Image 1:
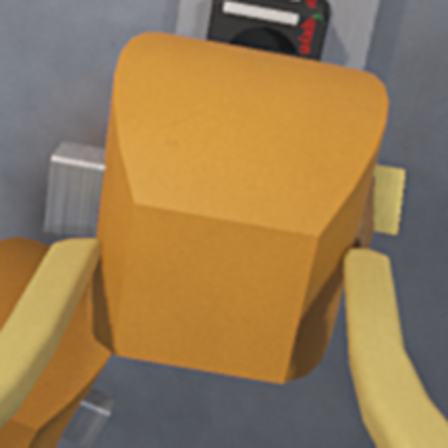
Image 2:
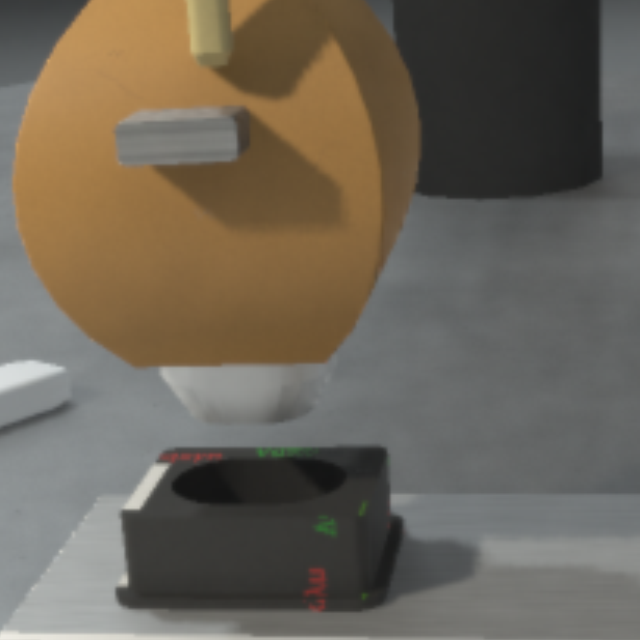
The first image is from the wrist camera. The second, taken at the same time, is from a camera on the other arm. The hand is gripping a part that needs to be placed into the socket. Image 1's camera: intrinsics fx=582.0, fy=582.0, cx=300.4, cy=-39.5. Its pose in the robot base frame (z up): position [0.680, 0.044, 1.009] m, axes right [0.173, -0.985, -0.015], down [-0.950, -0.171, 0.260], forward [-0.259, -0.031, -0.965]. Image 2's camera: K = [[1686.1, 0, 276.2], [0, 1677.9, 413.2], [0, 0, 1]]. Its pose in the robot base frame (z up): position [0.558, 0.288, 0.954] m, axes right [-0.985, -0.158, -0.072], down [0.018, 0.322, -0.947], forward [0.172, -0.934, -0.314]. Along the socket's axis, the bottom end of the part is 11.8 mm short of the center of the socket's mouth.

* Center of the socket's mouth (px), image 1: (259, 72)
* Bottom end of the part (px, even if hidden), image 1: (254, 92)
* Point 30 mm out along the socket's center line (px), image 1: (248, 131)
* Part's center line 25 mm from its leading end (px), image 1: (243, 147)
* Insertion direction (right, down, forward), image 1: [0.02, -0.26, 0.97]
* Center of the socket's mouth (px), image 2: (258, 480)
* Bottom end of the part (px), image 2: (252, 409)
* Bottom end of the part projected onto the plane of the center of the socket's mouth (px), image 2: (258, 480)
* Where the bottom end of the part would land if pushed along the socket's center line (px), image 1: (258, 72)

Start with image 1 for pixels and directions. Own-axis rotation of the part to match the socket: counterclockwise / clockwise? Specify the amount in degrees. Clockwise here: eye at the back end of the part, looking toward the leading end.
0°

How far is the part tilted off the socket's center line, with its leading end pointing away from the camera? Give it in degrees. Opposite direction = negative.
0

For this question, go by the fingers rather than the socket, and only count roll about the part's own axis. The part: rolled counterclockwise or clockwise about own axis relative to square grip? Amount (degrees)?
9° clockwise

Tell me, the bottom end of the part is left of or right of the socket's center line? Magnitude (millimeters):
0 mm

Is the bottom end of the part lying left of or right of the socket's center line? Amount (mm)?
0 mm
